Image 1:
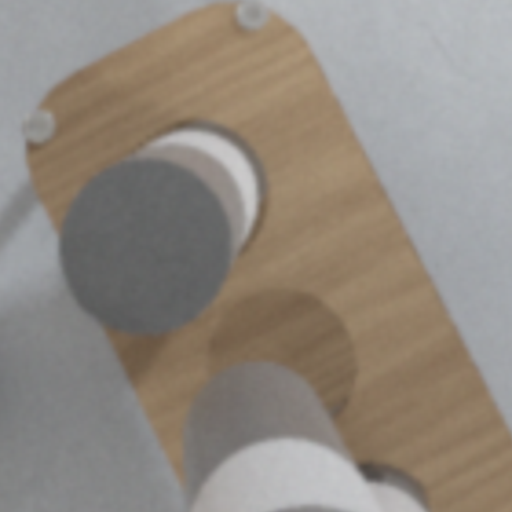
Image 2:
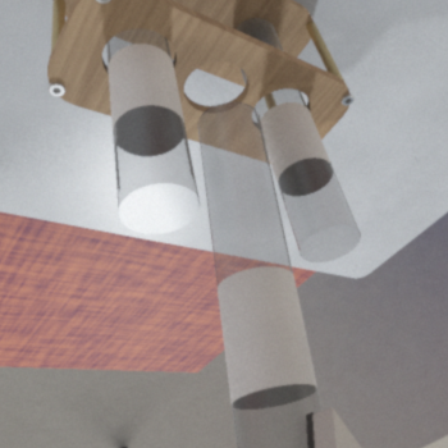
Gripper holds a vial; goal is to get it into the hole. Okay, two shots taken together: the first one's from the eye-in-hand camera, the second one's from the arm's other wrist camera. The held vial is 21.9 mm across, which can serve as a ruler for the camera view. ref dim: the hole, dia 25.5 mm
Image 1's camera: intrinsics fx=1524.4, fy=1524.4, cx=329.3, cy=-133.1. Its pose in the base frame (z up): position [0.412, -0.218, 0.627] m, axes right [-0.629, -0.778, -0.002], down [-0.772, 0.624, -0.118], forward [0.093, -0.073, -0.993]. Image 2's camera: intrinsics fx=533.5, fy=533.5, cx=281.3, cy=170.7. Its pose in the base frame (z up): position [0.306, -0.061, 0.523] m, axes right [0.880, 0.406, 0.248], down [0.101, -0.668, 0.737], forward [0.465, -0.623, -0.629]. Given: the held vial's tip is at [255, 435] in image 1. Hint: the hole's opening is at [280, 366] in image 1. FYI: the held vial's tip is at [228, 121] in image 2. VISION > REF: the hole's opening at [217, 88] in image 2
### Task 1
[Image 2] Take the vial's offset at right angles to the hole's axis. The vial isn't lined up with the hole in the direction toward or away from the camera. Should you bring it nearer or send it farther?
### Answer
Farther

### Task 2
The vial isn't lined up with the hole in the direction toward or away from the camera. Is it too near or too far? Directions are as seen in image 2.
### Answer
Too near

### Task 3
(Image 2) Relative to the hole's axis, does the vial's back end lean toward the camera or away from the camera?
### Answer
away

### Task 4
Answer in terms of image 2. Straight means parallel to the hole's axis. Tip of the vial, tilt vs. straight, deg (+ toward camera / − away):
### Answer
5°

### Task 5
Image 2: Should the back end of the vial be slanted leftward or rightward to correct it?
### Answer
It should be slanted rightward.

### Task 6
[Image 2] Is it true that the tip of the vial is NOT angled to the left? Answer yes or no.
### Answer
yes

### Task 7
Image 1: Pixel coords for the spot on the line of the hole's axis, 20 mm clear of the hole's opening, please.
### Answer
[276, 392]

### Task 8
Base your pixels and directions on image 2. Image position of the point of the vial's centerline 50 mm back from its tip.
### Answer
[250, 248]

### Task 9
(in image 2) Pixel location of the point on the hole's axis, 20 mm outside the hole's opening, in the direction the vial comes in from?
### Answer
[226, 123]

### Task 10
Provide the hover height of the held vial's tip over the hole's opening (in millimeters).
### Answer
25.1 mm

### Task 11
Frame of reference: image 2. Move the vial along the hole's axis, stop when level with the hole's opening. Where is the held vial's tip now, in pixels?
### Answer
[216, 76]

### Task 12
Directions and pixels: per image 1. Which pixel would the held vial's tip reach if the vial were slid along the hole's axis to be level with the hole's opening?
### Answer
[262, 397]

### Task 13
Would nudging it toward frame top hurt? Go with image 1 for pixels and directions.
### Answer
No
